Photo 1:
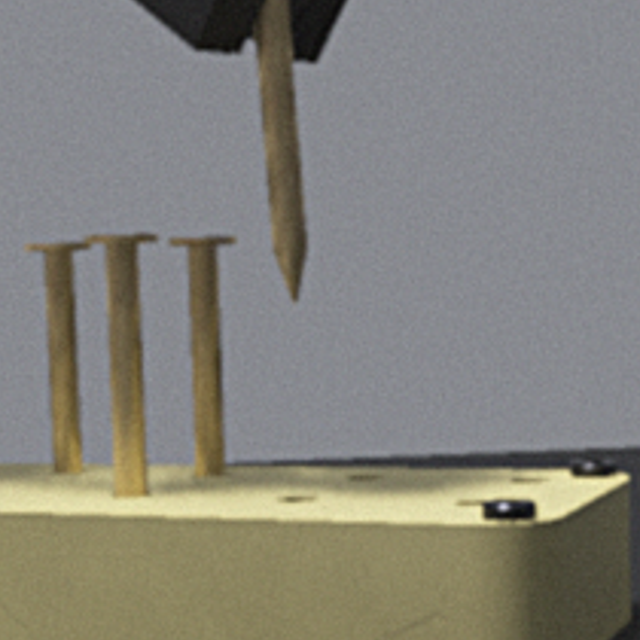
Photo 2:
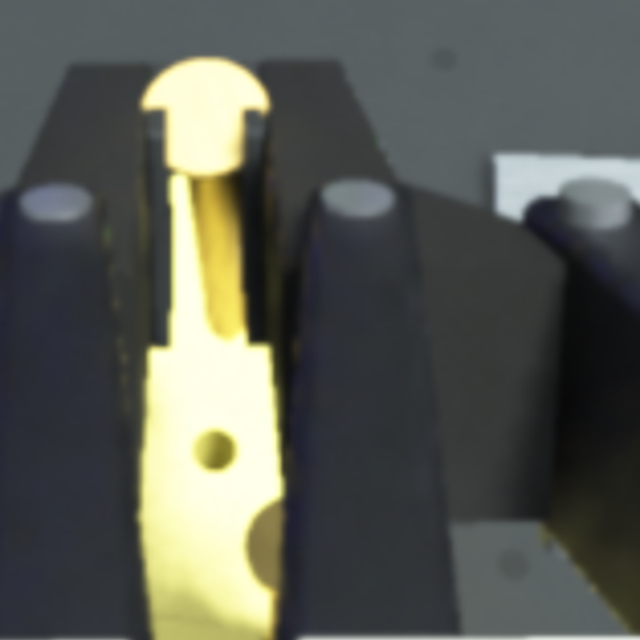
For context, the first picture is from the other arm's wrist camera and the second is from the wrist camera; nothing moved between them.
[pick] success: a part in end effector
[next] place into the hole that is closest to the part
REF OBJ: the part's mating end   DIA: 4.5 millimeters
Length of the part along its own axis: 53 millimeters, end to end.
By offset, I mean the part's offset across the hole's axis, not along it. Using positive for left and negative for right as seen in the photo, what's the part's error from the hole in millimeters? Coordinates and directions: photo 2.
-1.9 mm

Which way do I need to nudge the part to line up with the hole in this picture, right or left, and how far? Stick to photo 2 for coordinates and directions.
Left, 1.9 mm

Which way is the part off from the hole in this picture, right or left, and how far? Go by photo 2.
Right, 1.9 mm

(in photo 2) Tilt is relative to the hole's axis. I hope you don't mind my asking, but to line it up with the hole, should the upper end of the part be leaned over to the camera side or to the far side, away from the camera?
Far side

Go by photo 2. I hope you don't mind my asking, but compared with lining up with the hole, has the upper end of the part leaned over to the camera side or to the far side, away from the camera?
Camera side

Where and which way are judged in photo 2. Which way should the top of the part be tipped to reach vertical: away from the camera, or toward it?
away

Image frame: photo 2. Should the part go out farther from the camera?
No

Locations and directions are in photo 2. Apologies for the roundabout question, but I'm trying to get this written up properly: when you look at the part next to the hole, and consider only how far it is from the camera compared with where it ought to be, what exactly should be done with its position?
Move it closer to the camera

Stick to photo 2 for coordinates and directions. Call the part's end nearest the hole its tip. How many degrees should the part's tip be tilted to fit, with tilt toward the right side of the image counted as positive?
-2°

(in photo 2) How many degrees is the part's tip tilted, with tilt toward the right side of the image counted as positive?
2°

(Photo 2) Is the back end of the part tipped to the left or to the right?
left
